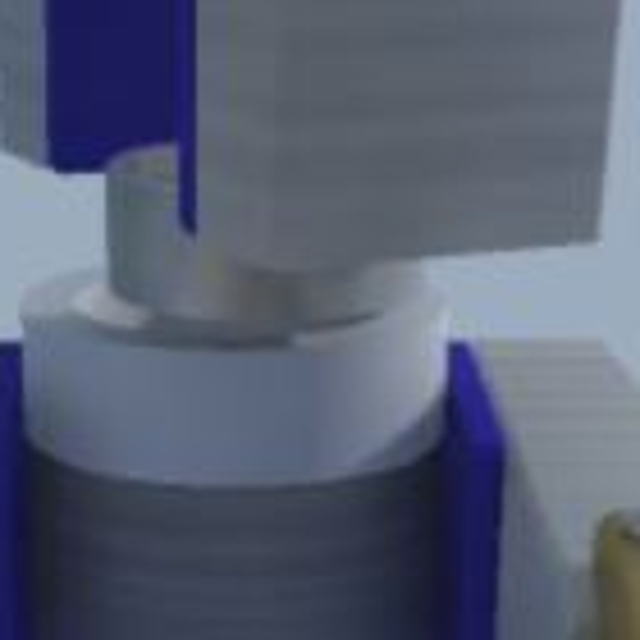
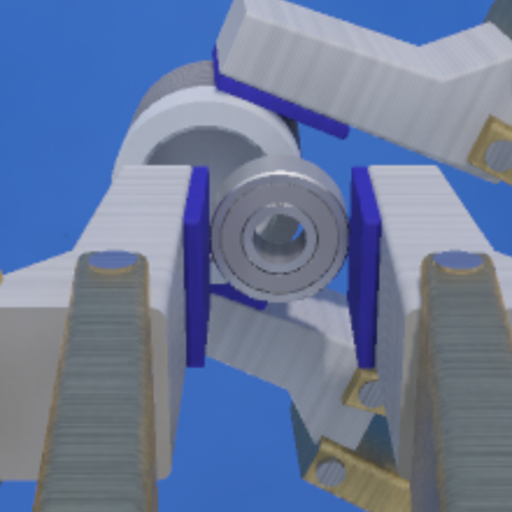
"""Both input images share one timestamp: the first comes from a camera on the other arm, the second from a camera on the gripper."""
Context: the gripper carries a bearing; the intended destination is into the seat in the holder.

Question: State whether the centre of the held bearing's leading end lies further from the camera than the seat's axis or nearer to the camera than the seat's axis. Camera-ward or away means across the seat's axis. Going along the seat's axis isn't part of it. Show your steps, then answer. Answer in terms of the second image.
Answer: The second image: leading end at [279, 220], seat at [207, 195]
The first image: leading end at [265, 284], seat at [234, 298]
Let g be the gap along the axis, d the offset away from the second image's camera, and s the offset to the right in the second image
s ≈ 9.6 mm
In the second image it looks 1.9 mm out along the axis: 0.34 g + 0.94 d - 0.09 s = 1.9
In the first image it looks 0.8 mm out along the axis: 0.97 g - 0.08 d - 0.21 s = 0.8
Solving: g = 3.1 mm, d = 1.8 mm
Final answer: further

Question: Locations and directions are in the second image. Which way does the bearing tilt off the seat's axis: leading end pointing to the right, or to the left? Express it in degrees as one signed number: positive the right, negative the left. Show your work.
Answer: Leading end at [279, 220]
10 mm back along its center line: [280, 248]
If it were straight, that would be at [280, 248]
The difference has a component of 0.0 px to the left
At about 8.03 px/mm, that's 0.0 / 8.03 = 0.0 mm
Its rear end leans asin(0.0 / 10) = 0° that way
Final answer: 0

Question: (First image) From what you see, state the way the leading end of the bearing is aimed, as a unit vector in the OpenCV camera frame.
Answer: [0.00, 0.95, 0.31]

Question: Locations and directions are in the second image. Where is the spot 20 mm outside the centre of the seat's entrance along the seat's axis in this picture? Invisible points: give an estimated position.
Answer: [200, 252]

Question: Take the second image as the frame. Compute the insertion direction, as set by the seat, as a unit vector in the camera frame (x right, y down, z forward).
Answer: [0.00, -0.38, 0.92]

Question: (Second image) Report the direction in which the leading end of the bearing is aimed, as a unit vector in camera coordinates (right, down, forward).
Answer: [0.00, -0.38, 0.92]

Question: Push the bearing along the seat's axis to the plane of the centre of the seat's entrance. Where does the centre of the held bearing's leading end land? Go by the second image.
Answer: [278, 212]

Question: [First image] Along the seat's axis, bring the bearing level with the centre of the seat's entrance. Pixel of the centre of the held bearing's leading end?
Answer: [265, 336]

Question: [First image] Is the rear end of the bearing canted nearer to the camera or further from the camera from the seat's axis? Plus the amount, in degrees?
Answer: 0°
